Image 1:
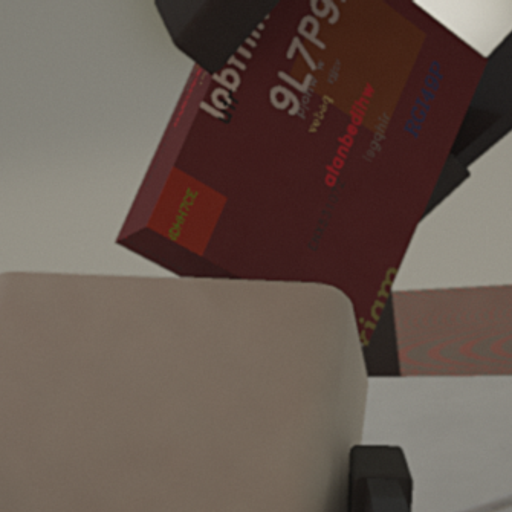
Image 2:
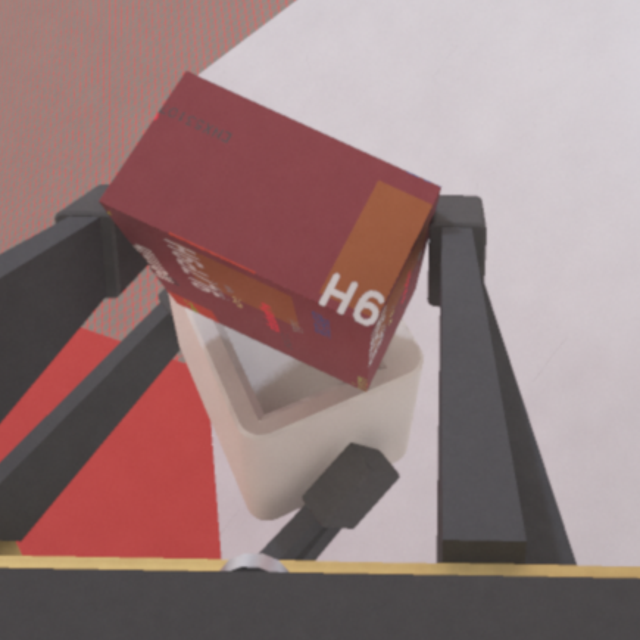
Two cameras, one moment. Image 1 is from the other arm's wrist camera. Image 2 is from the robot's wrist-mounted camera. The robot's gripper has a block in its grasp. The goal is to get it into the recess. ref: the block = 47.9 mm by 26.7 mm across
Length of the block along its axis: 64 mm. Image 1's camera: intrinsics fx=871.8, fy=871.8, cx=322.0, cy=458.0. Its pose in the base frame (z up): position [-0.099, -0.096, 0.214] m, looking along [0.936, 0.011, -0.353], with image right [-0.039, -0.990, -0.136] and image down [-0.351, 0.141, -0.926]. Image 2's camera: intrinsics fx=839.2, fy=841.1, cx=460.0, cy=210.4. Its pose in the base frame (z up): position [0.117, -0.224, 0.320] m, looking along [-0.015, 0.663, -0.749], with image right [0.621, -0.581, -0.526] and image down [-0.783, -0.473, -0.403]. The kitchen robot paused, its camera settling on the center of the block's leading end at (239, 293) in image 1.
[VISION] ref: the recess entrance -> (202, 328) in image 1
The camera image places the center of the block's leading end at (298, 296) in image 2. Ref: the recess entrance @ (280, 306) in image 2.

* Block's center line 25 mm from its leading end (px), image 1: (288, 180)
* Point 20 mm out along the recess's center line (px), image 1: (219, 239)
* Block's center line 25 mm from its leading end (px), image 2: (291, 264)
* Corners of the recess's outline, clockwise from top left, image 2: (191, 253), (293, 220), (375, 364), (264, 410)
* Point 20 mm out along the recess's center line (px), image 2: (277, 255)
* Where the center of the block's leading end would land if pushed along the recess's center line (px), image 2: (299, 319)
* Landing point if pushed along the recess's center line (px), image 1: (232, 336)
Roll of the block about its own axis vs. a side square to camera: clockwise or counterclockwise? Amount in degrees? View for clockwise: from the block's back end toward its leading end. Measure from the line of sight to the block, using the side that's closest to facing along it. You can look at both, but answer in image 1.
16.5 degrees counterclockwise
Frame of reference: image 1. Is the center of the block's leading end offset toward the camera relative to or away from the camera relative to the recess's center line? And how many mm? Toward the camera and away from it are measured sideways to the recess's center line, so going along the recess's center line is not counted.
0.9 mm away
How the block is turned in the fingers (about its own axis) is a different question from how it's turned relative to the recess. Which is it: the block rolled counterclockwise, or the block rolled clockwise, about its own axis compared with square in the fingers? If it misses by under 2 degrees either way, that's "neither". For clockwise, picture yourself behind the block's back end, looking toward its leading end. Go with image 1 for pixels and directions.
Clockwise
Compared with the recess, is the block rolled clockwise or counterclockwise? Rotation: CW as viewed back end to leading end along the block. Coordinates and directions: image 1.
Counterclockwise
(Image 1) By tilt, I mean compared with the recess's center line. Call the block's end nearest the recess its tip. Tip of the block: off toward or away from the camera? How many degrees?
Away, 16.0°
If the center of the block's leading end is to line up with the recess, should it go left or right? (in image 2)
Left
